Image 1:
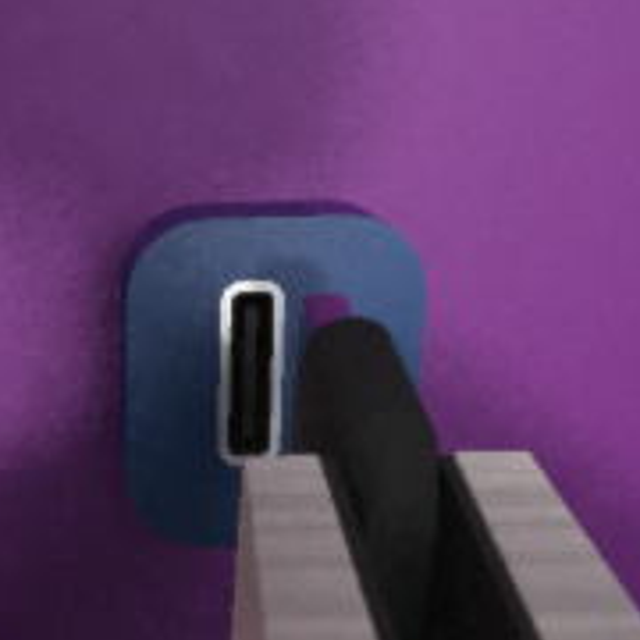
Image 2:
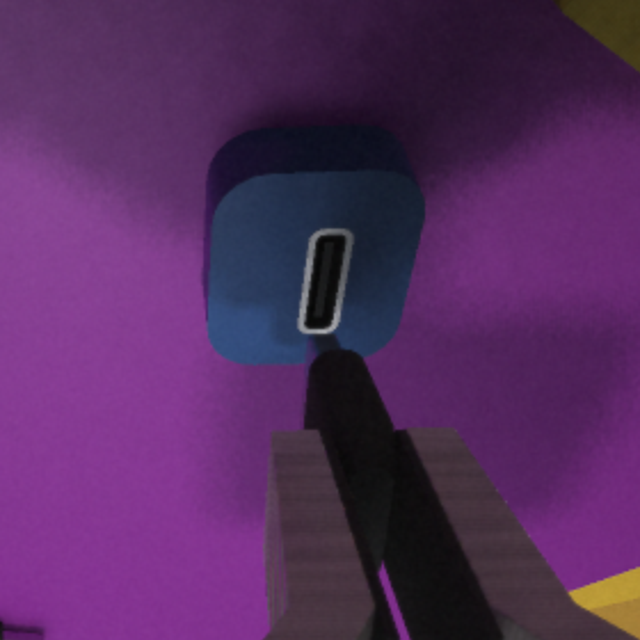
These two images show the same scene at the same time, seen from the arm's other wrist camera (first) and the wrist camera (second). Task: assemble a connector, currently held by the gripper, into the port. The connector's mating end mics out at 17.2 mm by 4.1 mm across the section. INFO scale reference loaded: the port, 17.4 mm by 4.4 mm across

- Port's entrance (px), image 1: (250,375)
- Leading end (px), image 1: (316,380)
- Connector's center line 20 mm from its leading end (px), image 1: (359,500)
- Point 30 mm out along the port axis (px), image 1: (299,458)
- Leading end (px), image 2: (317,388)
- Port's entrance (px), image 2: (324,283)
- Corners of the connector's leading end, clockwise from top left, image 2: (307,333), (337,332), (326,440), (297,440)
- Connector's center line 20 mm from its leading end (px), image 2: (344,466)
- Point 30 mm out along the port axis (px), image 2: (358,425)
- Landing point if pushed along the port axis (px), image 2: (299,305)
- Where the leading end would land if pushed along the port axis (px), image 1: (283,336)

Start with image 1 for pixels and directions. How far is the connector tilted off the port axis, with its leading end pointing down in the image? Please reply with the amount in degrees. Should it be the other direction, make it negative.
-15

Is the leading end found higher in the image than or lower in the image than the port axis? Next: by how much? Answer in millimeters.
4.0 mm higher

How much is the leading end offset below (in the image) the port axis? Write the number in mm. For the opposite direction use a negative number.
-4.0

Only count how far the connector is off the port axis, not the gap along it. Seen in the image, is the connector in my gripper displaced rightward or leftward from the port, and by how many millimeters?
Rightward, 3.1 mm

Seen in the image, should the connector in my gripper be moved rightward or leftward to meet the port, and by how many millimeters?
Leftward, 3.1 mm
